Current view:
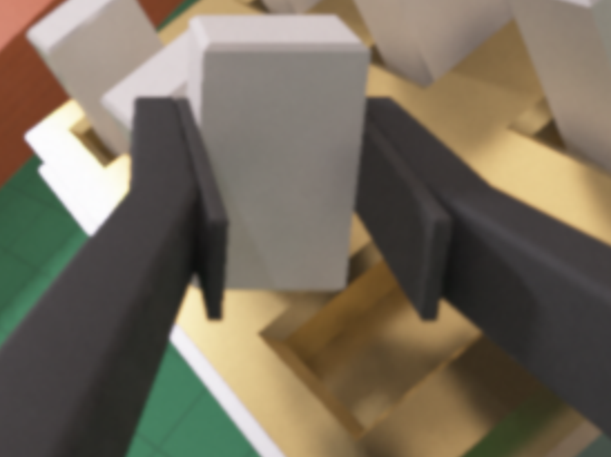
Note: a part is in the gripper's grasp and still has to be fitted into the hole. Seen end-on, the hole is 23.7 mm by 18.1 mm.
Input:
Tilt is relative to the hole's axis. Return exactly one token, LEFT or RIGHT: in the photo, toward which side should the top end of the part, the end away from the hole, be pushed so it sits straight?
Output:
LEFT
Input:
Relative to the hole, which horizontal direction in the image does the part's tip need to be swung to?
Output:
Right
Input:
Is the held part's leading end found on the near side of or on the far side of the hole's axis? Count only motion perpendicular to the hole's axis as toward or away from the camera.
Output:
Far side
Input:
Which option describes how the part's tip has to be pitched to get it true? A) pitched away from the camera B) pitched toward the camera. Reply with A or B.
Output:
A
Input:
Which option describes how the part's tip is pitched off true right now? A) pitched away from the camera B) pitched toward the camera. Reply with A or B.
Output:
B
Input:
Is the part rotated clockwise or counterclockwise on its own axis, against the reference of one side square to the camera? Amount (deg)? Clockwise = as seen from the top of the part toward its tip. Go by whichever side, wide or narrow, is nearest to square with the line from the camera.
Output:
Counterclockwise, 12°
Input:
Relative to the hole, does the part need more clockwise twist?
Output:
No.
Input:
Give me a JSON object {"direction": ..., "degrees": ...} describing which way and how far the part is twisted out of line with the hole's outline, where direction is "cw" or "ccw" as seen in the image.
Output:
{"direction": "cw", "degrees": 20}
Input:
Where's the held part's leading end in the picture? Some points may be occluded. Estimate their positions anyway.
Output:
[258, 266]
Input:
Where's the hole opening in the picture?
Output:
[387, 311]
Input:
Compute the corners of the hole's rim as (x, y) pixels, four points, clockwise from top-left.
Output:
[275, 332], [411, 219], [514, 287], [359, 418]
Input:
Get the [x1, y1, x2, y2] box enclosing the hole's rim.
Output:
[275, 219, 514, 418]
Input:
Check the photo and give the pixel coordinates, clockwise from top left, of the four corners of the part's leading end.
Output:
[187, 245], [313, 245], [335, 290], [197, 290]
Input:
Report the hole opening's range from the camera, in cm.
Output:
12.4 cm
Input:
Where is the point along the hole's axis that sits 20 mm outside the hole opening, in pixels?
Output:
[323, 203]
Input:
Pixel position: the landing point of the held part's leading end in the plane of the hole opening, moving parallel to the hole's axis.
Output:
[285, 308]
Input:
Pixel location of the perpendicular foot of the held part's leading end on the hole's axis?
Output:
[361, 266]
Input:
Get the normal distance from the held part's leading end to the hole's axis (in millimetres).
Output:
14.1 mm
